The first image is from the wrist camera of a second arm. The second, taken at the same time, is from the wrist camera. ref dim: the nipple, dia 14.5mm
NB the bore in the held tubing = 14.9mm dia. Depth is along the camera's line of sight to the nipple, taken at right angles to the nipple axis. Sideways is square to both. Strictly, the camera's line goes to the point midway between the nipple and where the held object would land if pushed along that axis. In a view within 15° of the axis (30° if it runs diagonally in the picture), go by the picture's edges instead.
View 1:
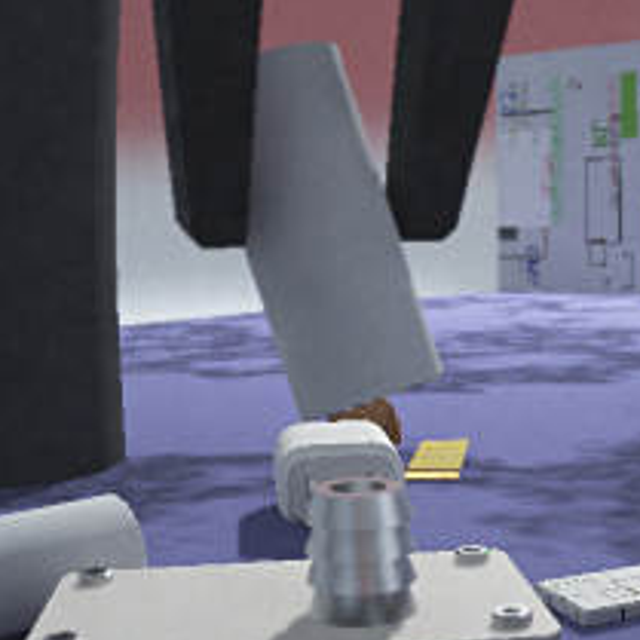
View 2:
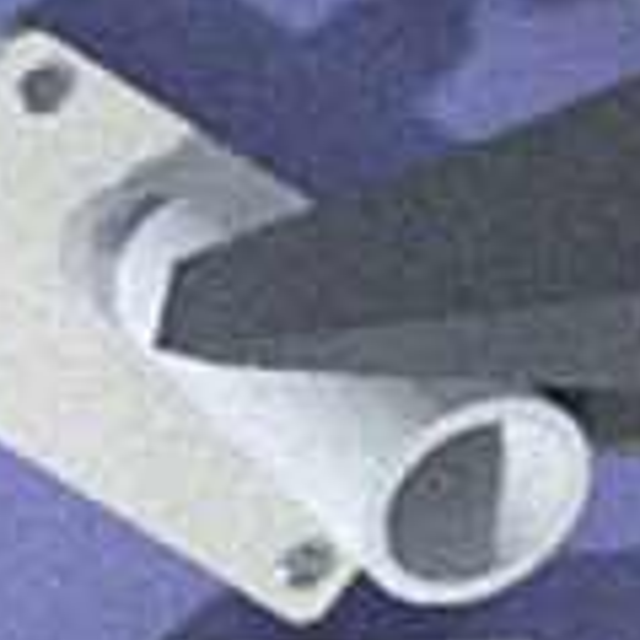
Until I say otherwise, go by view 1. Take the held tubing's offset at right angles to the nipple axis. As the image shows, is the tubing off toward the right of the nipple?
Yes
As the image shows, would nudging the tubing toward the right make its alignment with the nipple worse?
Yes
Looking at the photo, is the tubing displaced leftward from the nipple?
No
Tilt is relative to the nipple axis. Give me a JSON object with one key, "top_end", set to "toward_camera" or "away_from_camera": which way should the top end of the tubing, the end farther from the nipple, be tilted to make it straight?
{"top_end": "toward_camera"}
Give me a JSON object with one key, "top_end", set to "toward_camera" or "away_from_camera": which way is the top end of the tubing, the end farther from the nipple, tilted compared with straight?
{"top_end": "away_from_camera"}
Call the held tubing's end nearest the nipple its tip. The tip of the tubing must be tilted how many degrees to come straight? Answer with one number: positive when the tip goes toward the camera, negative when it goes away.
-5.4°
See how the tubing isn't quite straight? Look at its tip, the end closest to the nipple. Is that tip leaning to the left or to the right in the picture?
Right
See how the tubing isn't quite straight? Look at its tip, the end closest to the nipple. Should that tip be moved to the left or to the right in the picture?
Left
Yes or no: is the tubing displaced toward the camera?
Yes
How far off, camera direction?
2 mm too close to the camera.
